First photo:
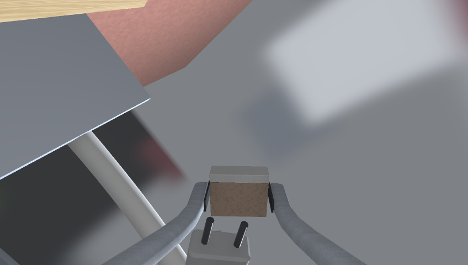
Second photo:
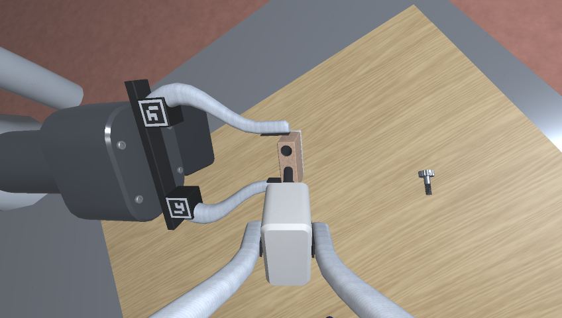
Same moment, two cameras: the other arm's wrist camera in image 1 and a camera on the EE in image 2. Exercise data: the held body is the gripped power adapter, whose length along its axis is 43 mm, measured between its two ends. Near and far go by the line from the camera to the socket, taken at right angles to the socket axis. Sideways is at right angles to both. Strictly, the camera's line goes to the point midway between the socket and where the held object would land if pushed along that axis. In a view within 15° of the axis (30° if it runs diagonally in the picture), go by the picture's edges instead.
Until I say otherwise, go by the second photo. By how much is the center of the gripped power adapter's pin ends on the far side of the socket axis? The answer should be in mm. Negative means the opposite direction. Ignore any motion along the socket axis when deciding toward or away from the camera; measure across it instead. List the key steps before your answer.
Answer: The second photo: tip at [288, 184], socket at [287, 168]
The first photo: tip at [227, 221], socket at [238, 211]
Let g be the gap along the axis, d the offset away from the second photo's camera, and s the offset to the right in the second photo
s ≈ 3.8 mm
In the second photo it looks 7.5 mm out along the axis: 0.43 g + 0.9 d - 0.03 s = 7.5
In the first photo it looks 5.5 mm out along the axis: 0.78 g + 0.28 d - 0.56 s = 5.5
Solving: g = 8.1 mm, d = 4.6 mm
Final answer: 4.6

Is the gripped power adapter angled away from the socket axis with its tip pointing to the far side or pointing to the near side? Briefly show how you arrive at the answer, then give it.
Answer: Tip at [288, 184]
30 mm back along its center line: [287, 231]
If it were straight, that would be at [275, 218]
The difference has a component of 8.2 px to the far side
At about 2.03 px/mm, that's 8.2 / 2.03 = 4.0 mm
Its rear end leans asin(4.0 / 30) = 8° that way, so its tip points to the near side
Final answer: near side

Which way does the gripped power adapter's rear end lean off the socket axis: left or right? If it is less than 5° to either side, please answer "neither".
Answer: right

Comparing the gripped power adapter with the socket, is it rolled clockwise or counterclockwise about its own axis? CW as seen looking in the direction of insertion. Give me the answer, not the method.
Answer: clockwise
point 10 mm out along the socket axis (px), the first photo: [238, 226]
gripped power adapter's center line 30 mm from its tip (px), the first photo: [217, 255]
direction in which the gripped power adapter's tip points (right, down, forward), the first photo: [0.24, -0.86, -0.45]
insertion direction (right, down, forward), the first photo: [0.02, -0.95, -0.32]
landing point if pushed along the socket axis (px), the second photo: [291, 177]
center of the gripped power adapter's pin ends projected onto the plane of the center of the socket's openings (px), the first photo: [227, 209]

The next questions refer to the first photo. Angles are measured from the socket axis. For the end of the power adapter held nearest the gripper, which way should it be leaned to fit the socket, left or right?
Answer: right

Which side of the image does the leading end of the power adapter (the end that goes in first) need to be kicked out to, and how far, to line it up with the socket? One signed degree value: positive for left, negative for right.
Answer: 13°
